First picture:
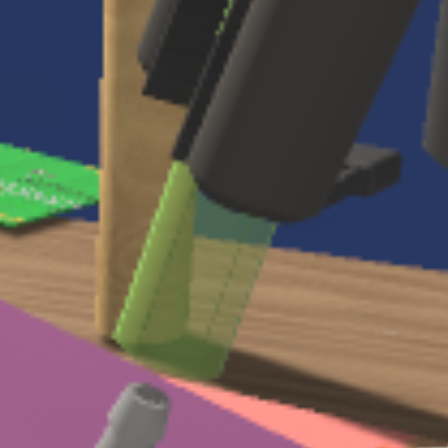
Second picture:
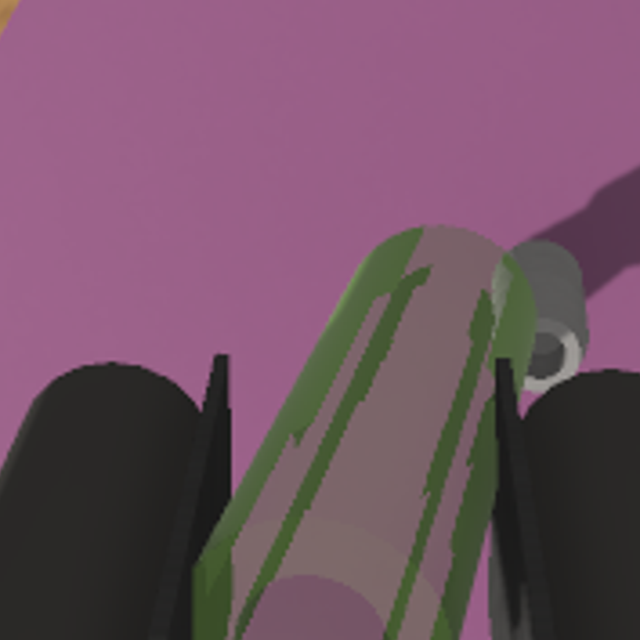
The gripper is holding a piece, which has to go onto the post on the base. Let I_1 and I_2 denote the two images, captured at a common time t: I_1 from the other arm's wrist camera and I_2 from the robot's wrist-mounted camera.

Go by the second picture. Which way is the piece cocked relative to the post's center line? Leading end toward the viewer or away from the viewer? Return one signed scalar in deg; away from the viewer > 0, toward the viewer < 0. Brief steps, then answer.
Leading end at (440, 317)
30 mm back along its center line: (371, 495)
If it were straight, that would be at (425, 495)
The difference has a component of 1.6 px away from the viewer
At about 18.53 px/mm, that's 1.6 / 18.53 = 0.1 mm
Its tail end leans asin(0.1 / 30) = 0° that way
Answer: 0
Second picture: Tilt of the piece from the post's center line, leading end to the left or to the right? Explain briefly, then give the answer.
Leading end at (440, 317)
30 mm back along its center line: (371, 495)
If it were straight, that would be at (425, 495)
The difference has a component of 54.3 px to the left
At about 19.94 px/mm, that's 54.3 / 19.94 = 2.7 mm
Its tail end leans asin(2.7 / 30) = 5° that way, so its leading end points to the right
Answer: right
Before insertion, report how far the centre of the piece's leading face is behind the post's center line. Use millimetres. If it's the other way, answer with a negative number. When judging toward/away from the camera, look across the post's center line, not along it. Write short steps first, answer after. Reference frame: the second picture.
The second picture: leading end at (440, 317), post at (541, 355)
The first picture: leading end at (167, 354), post at (148, 395)
Let g be the gap along the axis, d the offset away from the second picture's camera, and s the offset to the right in the second picture
s ≈ -6.4 mm
In the second picture it looks -2.7 mm out along the axis: 0.31 g + 0.95 d + 0.07 s = -2.7
In the first picture it looks 4.7 mm out along the axis: 0.9 g - 0.17 d - 0.39 s = 4.7
Solving: g = 1.9 mm, d = -3.0 mm
Answer: -3.0
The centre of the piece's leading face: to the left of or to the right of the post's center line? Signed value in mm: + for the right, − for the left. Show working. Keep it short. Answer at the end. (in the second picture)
Leading end at (440, 317), post at (541, 355)
Gap along the axis ≈ 1.8 mm
Pushed straight on, it lands at (441, 308)
Its miss has a component of 100.4 px to the left
Scale that way ≈ 15.74 px/mm
Offset = 100.4 / 15.74 = 6.4 mm
Answer: -6.4
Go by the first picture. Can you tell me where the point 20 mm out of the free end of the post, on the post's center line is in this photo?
(218, 223)
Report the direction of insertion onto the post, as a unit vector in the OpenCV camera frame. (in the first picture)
[-0.33, 0.80, 0.50]
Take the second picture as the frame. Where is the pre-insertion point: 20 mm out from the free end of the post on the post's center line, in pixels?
(547, 468)
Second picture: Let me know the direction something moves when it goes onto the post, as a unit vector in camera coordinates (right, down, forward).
[0.06, -0.35, 0.93]
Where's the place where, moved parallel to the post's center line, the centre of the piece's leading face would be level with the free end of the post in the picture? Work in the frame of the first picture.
(161, 369)
